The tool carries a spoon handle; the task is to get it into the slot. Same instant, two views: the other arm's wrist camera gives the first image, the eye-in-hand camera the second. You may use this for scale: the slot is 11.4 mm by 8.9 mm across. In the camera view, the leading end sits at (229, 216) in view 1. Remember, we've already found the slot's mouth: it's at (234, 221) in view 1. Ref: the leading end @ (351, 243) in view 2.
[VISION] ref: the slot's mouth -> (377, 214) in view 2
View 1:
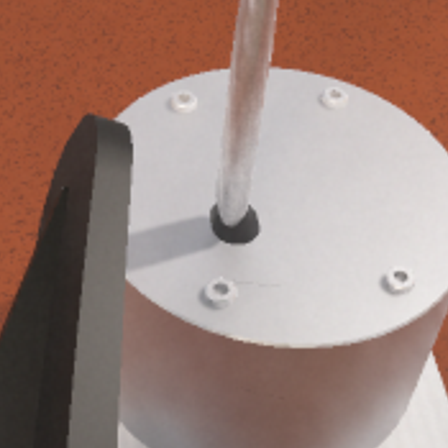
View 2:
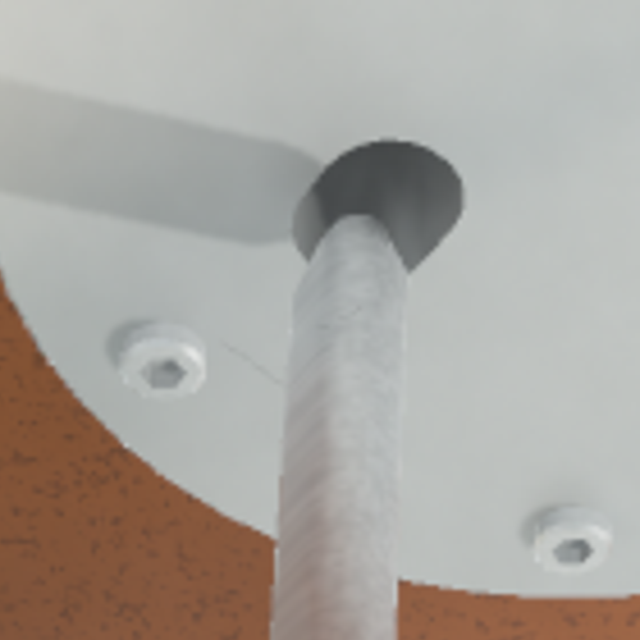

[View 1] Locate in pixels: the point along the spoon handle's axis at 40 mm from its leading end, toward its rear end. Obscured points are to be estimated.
(254, 36)
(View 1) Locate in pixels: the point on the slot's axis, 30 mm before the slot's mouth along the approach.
(252, 94)
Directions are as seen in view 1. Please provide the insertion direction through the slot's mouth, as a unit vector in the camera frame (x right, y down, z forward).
[-0.13, 0.71, 0.69]
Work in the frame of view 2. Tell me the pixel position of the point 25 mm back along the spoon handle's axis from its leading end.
(334, 584)
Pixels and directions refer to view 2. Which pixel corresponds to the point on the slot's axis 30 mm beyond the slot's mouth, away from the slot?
(361, 624)
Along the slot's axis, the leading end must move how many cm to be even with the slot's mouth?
0.23 cm
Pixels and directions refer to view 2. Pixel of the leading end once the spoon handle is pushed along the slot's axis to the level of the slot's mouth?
(352, 214)
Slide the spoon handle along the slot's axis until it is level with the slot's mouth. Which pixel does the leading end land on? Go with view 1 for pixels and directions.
(228, 225)
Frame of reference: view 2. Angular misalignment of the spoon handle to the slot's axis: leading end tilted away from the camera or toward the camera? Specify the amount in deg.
0°
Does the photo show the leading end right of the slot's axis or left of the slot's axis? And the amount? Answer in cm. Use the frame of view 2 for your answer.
Left, 0.15 cm
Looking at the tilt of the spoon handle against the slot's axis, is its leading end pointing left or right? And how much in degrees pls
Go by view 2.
0°
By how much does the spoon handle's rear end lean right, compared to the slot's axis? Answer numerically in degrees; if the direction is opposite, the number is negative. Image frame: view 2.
0
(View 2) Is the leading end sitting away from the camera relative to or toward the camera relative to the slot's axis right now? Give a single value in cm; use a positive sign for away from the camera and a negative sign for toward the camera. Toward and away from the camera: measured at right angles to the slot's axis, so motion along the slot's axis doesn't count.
0.01
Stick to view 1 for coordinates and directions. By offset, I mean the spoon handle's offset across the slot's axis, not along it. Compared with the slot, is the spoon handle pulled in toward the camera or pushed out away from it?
Pulled in
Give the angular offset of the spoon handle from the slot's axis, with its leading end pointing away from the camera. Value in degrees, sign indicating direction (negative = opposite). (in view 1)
0
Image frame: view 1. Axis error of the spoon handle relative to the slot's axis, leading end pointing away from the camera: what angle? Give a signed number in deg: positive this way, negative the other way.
0
